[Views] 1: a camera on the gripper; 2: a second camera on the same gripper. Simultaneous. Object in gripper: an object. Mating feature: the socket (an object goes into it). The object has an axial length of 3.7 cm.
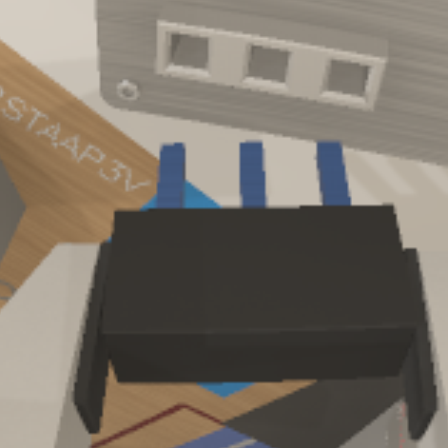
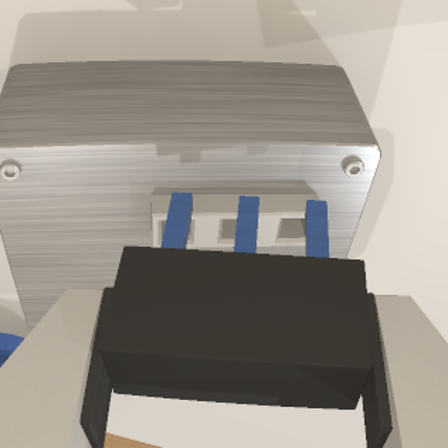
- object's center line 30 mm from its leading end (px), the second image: x=237, y=344
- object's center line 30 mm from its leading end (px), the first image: x=257, y=313
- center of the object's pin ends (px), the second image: x=249, y=203
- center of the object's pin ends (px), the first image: x=251, y=150
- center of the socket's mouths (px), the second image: x=236, y=231
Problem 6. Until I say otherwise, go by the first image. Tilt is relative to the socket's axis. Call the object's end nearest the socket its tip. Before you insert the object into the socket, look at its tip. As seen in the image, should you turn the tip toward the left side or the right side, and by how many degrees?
The right side, 10.4 degrees
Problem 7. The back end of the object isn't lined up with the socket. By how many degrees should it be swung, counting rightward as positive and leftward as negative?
-10.4°
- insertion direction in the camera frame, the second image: [-0.11, -0.76, 0.64]
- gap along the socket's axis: 4.9 mm
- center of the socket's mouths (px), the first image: x=267, y=67
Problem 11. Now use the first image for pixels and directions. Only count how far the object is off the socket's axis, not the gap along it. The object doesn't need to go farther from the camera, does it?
No, it doesn't.
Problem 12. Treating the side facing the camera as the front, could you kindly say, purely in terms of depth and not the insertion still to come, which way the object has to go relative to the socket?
Toward the front
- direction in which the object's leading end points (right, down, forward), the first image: [-0.03, -0.75, 0.66]
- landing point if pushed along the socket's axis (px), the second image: x=245, y=185
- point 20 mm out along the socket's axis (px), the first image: x=246, y=159
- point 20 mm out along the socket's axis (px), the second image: x=248, y=313
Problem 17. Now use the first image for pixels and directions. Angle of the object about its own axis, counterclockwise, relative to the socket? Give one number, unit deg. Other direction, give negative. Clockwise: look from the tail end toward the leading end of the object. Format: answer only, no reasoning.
+5.0
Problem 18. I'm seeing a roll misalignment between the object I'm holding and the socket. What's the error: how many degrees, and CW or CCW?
5.0° CCW
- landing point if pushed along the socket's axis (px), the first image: x=255, y=129
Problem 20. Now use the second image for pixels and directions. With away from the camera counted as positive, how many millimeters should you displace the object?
12.2 mm
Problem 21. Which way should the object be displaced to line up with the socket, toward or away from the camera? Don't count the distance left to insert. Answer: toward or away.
away
